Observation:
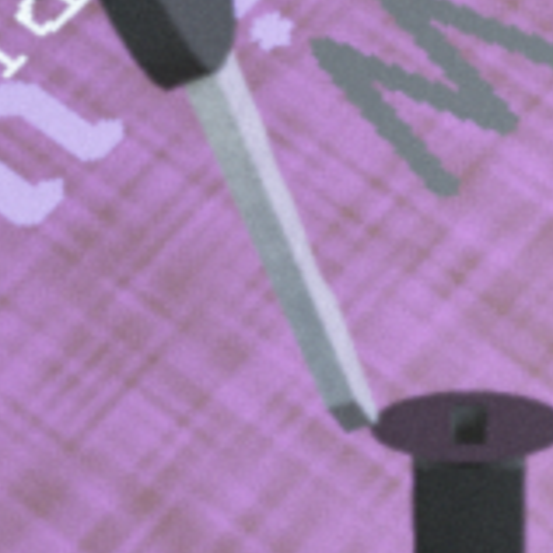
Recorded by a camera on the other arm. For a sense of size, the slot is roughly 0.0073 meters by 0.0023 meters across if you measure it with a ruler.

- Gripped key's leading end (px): (361,422)
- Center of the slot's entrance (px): (469,425)
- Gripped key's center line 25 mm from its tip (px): (198,42)
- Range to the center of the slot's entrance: 12.5 cm
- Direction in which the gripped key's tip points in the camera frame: [0.34, 0.78, 0.53]
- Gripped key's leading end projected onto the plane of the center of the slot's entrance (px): (361,430)
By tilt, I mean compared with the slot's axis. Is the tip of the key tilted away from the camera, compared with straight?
Yes
